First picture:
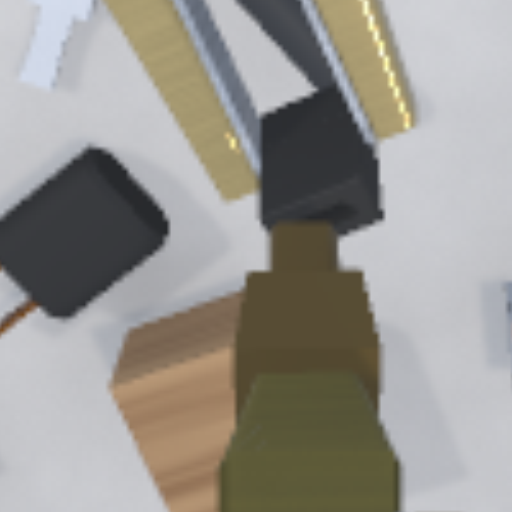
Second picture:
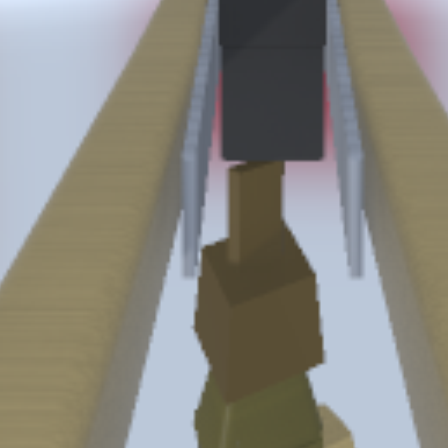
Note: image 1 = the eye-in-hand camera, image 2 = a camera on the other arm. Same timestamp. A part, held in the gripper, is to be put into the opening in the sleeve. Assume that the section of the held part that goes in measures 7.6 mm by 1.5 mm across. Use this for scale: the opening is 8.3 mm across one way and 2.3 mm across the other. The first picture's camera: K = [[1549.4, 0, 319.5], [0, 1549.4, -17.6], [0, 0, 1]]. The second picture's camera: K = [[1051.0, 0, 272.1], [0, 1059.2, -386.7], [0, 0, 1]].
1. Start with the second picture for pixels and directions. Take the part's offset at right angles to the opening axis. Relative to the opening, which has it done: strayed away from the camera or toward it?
toward
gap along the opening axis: 1.7 mm

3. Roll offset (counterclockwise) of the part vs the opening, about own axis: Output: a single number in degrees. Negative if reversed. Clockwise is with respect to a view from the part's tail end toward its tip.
-24
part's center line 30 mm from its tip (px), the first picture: (307, 415)

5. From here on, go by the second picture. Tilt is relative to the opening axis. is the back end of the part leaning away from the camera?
yes

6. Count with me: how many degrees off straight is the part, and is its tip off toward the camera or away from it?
2 degrees, toward the camera.
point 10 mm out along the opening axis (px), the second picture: (272, 214)
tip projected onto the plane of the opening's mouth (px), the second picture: (258, 149)
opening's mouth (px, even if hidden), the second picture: (272, 144)
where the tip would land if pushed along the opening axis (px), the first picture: (302, 219)
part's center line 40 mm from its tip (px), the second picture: (258, 422)
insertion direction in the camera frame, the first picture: [-0.02, -0.40, 0.92]
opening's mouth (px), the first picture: (321, 220)

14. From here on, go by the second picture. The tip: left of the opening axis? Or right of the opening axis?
left

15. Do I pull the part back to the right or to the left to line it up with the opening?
right
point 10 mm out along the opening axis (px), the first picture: (322, 272)

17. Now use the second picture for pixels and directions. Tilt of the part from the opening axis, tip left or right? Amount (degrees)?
0°
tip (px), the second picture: (258, 162)
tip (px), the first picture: (302, 227)
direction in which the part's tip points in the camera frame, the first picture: [-0.03, -0.43, 0.90]
